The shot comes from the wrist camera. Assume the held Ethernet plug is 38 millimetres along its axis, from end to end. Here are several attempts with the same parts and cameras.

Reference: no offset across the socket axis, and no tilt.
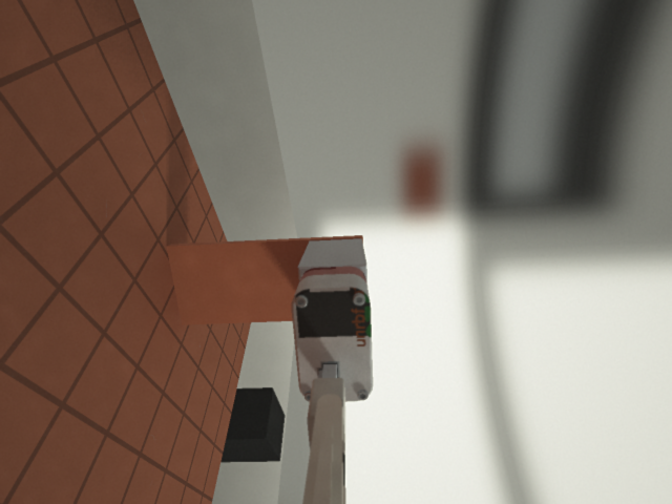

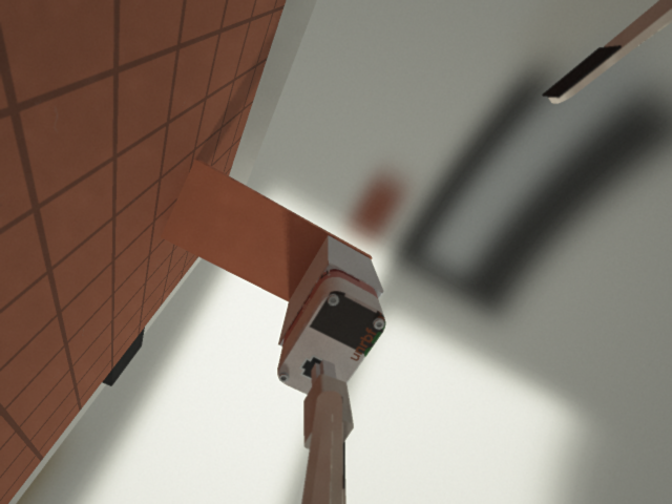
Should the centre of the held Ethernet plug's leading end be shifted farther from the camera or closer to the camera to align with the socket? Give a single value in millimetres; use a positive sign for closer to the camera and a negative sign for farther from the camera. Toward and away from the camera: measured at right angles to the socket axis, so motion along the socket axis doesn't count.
-7.2

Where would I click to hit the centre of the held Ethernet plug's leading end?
(323, 370)

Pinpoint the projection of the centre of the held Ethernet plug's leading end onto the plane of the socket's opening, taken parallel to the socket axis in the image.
(323, 357)

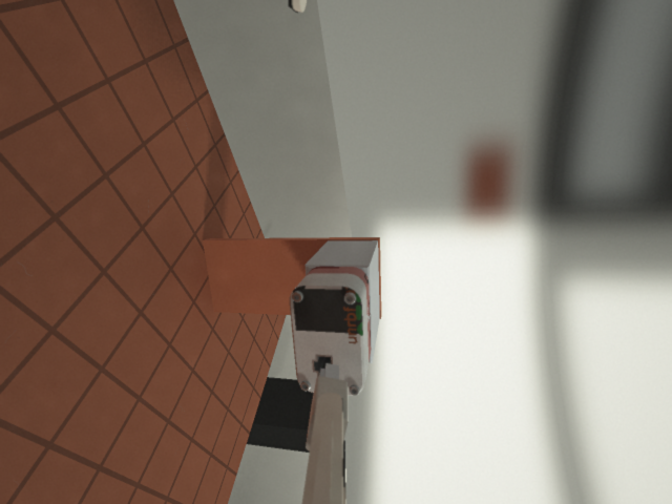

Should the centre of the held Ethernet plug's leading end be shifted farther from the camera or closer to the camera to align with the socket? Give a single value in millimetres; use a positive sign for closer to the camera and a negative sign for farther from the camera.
-4.4

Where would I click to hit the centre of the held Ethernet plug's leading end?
(330, 373)

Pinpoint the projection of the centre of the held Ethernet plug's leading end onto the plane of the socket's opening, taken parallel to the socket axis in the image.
(334, 363)

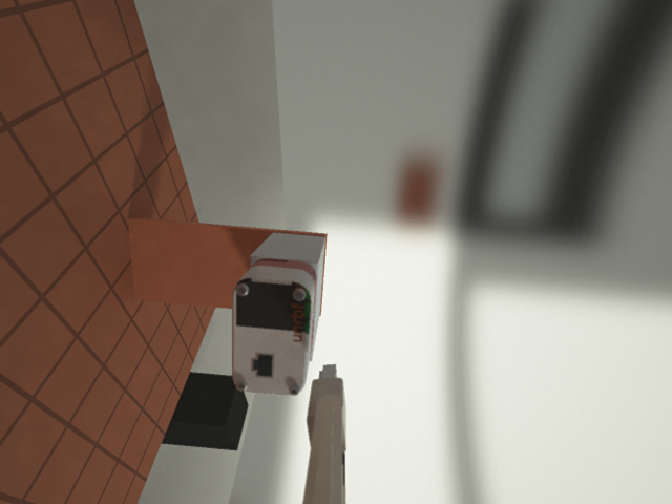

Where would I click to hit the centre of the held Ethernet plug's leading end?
(330, 374)

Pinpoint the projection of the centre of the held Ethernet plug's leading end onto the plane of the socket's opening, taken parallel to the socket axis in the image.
(330, 373)

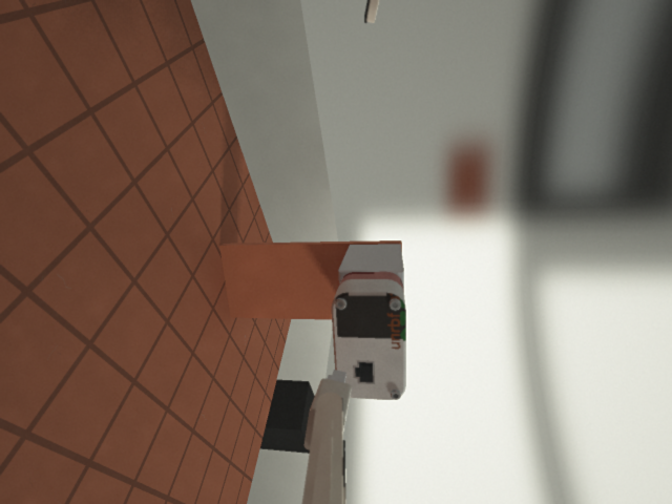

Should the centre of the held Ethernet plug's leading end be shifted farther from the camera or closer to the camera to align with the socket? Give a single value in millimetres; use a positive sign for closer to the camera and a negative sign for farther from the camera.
-0.8

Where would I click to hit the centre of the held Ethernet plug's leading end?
(338, 381)

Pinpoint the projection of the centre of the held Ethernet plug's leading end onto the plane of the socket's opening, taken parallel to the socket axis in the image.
(341, 366)

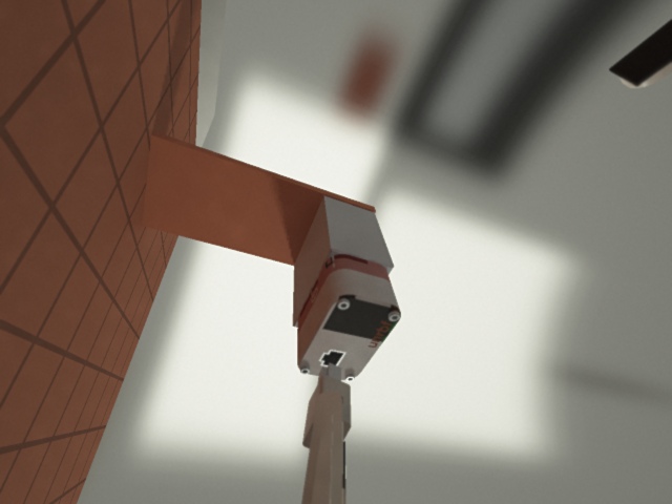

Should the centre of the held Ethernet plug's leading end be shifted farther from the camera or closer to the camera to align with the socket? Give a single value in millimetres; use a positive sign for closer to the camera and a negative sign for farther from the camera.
-4.2

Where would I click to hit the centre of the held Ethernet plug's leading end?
(330, 374)

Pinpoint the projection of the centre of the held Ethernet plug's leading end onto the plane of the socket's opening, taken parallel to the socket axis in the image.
(329, 354)

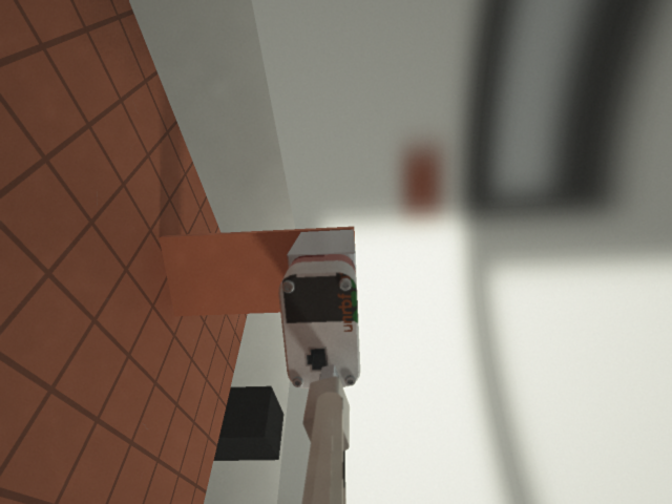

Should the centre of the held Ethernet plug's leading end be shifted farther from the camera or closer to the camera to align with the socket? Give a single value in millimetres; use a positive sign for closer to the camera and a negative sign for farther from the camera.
6.2

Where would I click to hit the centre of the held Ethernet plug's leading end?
(331, 375)

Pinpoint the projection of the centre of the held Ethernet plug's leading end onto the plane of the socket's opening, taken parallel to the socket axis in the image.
(332, 371)

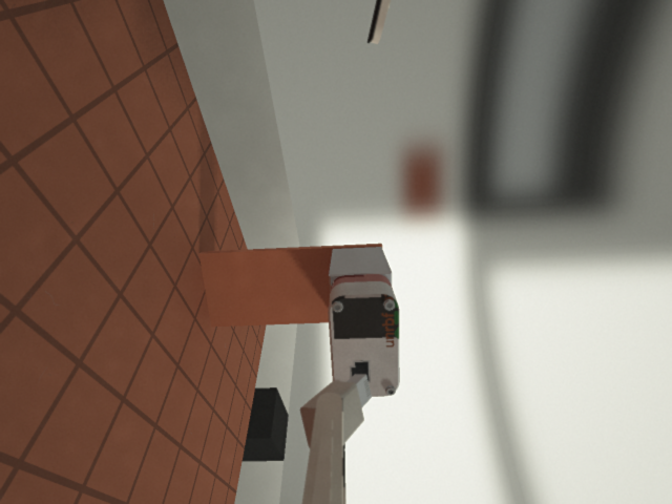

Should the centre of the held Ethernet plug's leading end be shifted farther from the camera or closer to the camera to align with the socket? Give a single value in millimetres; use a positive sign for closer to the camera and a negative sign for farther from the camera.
-6.9

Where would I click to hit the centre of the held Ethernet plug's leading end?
(363, 385)

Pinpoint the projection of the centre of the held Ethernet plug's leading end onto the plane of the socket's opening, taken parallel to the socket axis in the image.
(361, 360)
